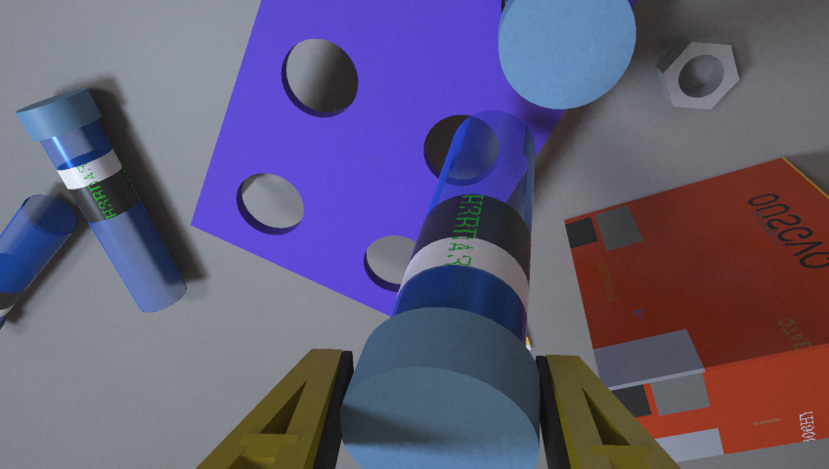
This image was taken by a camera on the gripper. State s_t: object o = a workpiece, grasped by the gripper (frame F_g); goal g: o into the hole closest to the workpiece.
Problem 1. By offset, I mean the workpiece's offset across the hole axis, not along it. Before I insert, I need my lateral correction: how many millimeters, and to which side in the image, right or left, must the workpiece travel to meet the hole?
8.2 mm, left
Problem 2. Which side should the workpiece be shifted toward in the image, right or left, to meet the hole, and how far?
Left, 8.2 mm
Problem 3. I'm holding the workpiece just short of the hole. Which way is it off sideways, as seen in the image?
Right.
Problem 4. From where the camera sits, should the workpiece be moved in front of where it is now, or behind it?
behind
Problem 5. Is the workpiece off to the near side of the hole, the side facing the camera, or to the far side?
near
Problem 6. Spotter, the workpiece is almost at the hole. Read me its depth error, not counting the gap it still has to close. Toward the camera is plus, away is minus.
+10.5 mm
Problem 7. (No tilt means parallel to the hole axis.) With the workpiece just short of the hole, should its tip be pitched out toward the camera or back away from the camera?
Back away from the camera
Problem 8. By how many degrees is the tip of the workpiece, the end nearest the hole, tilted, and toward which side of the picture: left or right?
4.3° to the right
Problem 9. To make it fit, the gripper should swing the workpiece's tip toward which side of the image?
Left
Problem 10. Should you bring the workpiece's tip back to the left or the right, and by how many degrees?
The left, 4.3°
